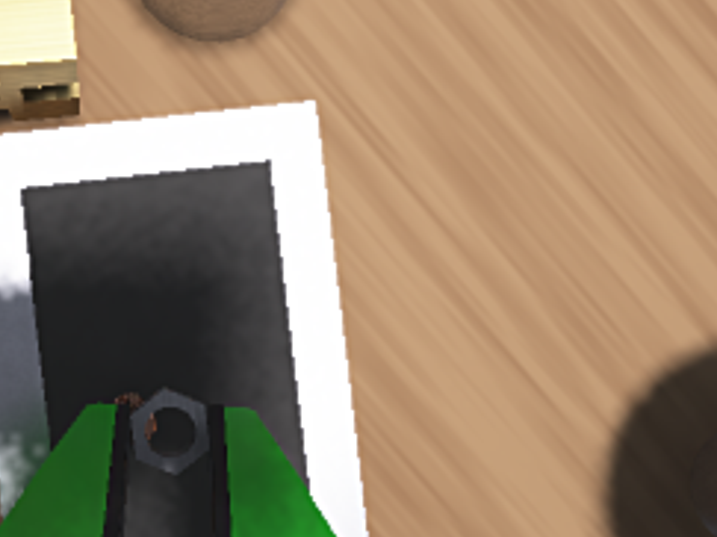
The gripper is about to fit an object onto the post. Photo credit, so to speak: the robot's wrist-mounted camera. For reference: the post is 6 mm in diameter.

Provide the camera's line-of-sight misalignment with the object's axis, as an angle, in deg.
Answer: 7.2 degrees
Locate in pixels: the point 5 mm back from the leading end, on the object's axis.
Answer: [170, 432]
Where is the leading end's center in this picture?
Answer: [168, 427]
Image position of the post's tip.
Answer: [134, 424]
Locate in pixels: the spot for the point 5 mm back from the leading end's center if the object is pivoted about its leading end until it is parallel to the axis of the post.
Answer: [172, 432]
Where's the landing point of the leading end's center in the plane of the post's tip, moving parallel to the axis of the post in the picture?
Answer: [168, 426]
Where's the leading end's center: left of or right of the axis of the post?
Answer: Right
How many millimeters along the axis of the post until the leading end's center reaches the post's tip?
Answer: Hard to tell when looking along the axis: probably 0 to 8 mm. A side view would help.
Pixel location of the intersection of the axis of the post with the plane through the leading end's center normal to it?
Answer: [134, 426]
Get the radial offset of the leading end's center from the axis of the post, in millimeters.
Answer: 4.6 mm
